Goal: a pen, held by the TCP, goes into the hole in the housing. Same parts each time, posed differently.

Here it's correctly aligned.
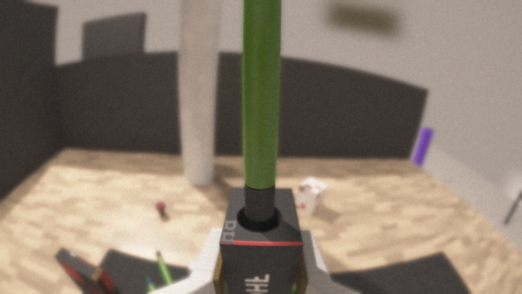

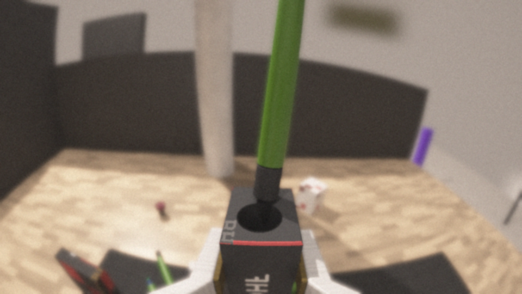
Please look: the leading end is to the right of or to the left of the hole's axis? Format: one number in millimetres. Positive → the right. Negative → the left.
1.9
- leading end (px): [265, 197]
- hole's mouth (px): [259, 216]
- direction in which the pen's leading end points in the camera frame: [-0.13, 0.97, 0.22]

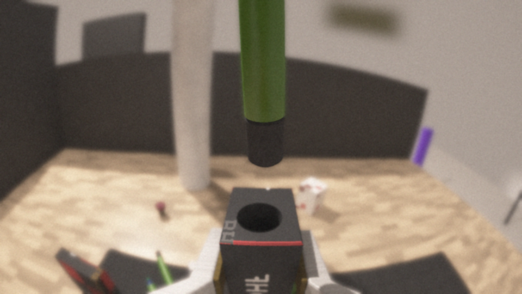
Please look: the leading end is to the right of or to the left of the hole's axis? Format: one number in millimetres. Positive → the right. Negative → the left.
1.5
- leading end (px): [265, 159]
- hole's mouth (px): [259, 216]
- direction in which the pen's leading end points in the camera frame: [0.03, 0.84, 0.54]

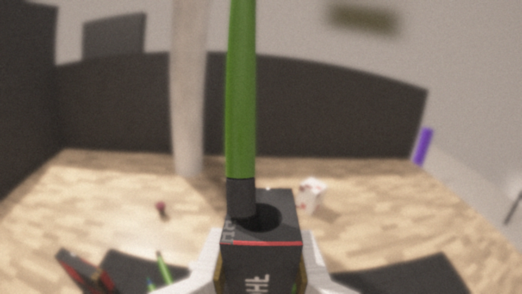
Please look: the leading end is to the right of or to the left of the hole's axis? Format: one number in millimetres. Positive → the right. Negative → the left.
-6.2
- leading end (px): [241, 214]
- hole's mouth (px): [259, 216]
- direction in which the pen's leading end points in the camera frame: [0.00, 1.00, 0.04]

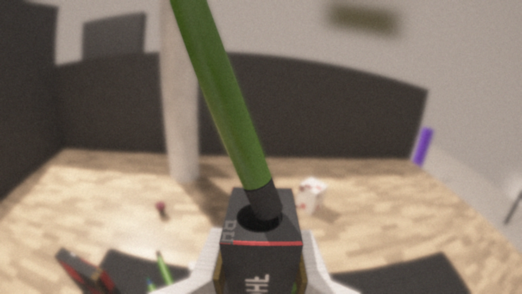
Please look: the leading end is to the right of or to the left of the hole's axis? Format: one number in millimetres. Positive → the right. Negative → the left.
3.5
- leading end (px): [269, 212]
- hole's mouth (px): [259, 216]
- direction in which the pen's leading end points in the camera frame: [0.32, 0.88, 0.35]
